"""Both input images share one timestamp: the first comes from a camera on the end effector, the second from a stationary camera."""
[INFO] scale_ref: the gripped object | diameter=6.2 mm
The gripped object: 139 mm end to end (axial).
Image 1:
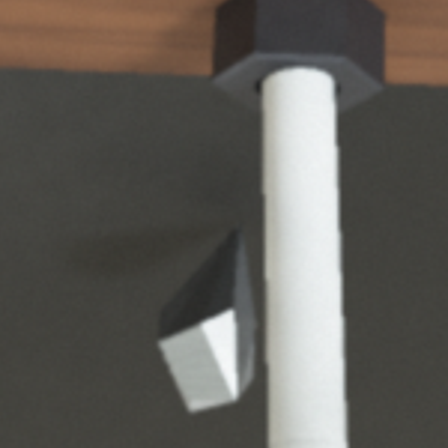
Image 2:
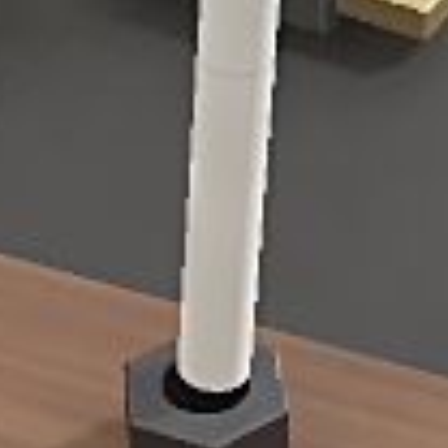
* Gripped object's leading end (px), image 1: (298, 84)
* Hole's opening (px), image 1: (297, 88)
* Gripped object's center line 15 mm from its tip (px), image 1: (302, 243)
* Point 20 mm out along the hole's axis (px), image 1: (288, 303)
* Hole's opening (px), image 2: (205, 383)
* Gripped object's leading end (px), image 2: (213, 367)
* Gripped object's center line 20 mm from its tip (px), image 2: (226, 182)
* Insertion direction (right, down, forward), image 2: [0.07, 0.81, 0.59]
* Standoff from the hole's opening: 0 mm
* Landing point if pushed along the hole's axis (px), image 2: (214, 370)
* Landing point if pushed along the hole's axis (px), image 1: (298, 80)

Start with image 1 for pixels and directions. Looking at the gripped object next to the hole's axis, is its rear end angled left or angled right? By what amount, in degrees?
Right, 3°

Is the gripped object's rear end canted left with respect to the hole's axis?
No

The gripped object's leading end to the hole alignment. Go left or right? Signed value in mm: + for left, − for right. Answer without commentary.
0

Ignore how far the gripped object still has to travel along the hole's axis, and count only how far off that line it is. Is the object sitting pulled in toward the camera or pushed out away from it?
Pulled in toward the camera, 2 mm.

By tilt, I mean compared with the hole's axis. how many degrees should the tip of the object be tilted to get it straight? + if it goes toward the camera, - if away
+3°

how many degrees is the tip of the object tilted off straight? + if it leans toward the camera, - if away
-3°

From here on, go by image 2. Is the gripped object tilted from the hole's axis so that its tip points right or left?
Left

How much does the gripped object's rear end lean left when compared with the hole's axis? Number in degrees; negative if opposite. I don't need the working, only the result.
-4
